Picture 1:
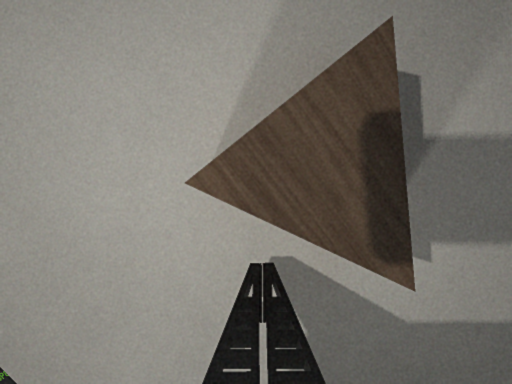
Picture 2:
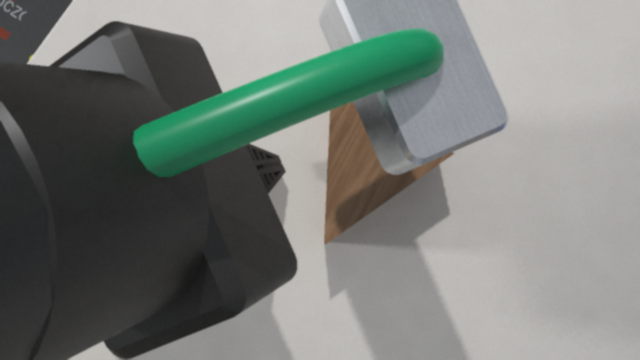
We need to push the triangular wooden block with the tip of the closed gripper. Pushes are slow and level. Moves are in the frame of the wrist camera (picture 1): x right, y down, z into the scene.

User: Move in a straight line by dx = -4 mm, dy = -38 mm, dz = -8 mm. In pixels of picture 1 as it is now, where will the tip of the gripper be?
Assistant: (252, 165)

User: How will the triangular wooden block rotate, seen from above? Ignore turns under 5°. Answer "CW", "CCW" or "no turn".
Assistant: CW
